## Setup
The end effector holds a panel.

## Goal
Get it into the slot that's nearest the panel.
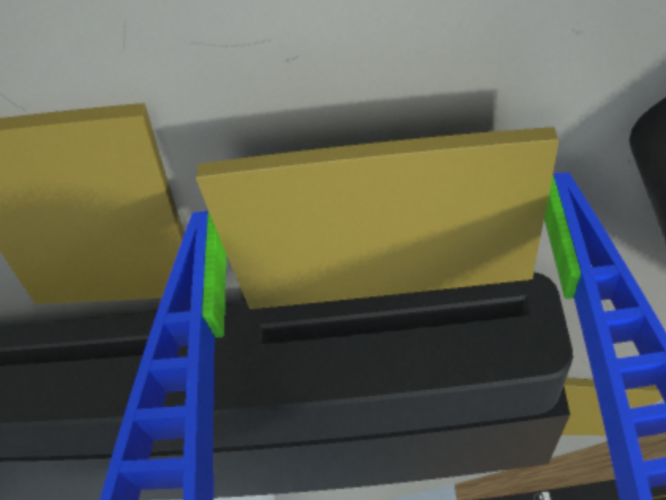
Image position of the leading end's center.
(390, 288)

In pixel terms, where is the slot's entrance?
(393, 320)

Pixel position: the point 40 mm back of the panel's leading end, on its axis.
(378, 170)

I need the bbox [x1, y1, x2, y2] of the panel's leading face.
[249, 266, 532, 309]

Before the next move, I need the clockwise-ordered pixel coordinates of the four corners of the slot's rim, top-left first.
(261, 326), (524, 298), (527, 313), (261, 342)

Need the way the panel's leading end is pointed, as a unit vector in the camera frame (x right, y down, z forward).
[0.04, 0.56, 0.83]

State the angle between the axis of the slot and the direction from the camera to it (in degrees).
28.9°

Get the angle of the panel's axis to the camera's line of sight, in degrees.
31.5°

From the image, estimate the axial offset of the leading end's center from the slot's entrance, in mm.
14.9 mm

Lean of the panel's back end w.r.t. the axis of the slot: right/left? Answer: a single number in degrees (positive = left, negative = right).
-0.2

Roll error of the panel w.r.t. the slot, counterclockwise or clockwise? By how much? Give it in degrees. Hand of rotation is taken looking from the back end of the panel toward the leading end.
0.0°

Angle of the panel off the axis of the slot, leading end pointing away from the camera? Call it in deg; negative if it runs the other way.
0.0
